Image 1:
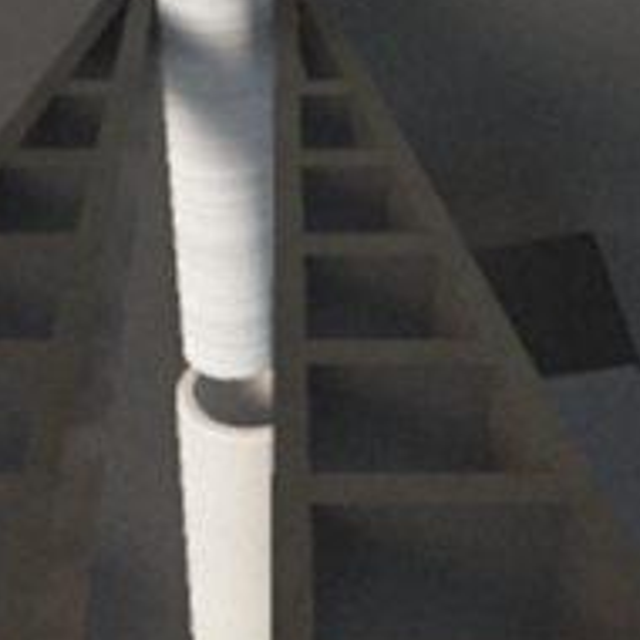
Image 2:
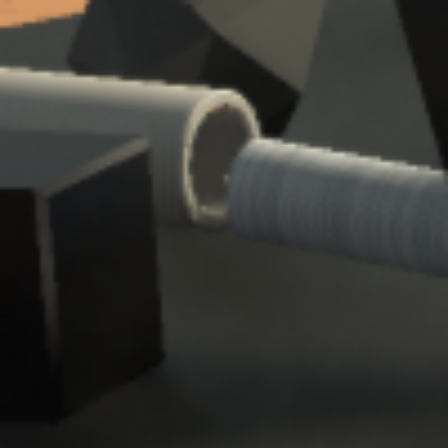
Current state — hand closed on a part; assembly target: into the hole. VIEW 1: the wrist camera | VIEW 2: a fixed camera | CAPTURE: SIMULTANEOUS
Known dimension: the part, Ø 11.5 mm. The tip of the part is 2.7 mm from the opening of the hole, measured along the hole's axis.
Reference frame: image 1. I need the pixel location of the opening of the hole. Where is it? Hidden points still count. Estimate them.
[250, 388]
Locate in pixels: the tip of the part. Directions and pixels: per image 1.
[237, 349]
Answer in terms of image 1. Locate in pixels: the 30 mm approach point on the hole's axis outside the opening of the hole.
[241, 154]
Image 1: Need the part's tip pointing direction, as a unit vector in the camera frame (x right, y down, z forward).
[0.04, 0.92, 0.38]
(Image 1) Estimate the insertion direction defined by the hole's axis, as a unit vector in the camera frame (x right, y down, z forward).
[0.02, 0.90, 0.44]
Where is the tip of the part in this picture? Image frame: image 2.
[250, 188]
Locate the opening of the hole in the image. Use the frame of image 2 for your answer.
[223, 161]
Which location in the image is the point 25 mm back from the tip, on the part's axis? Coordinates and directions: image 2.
[431, 222]
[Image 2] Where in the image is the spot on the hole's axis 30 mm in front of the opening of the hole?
[437, 184]
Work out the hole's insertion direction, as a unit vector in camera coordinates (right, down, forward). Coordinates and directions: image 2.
[-0.82, -0.21, 0.53]
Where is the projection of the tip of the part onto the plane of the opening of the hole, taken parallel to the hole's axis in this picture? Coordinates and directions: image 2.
[232, 186]
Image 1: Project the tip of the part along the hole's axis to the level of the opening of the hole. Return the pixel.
[238, 368]
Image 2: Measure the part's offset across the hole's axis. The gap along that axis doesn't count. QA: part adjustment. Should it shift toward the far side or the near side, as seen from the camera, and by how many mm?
Near side, 2 mm
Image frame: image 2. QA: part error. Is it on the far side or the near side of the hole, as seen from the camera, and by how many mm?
Far side, 2 mm
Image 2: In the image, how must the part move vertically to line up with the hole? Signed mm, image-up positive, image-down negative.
+3 mm
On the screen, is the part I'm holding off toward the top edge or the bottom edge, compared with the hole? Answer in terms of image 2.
bottom
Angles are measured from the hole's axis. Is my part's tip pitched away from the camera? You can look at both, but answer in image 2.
No.
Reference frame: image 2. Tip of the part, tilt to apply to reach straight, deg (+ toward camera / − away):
-2°
